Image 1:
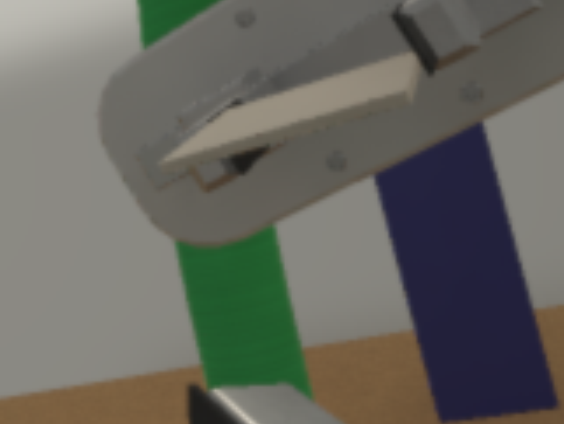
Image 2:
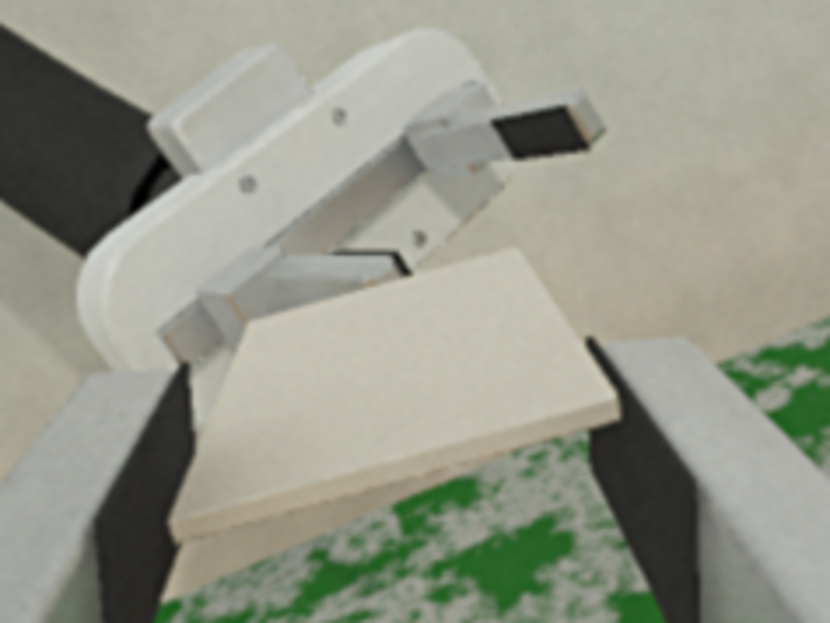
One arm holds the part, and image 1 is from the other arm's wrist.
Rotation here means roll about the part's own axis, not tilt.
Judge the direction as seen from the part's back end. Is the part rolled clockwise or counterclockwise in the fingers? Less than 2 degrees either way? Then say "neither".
Counterclockwise

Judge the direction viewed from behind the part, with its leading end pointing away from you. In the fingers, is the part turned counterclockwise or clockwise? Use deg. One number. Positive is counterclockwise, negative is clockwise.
+13

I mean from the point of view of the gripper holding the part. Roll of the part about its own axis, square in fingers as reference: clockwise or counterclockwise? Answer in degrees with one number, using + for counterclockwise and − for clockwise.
+13

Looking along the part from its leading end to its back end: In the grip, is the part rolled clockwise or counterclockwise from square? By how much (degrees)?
13 degrees clockwise

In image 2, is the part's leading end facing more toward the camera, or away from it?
Away
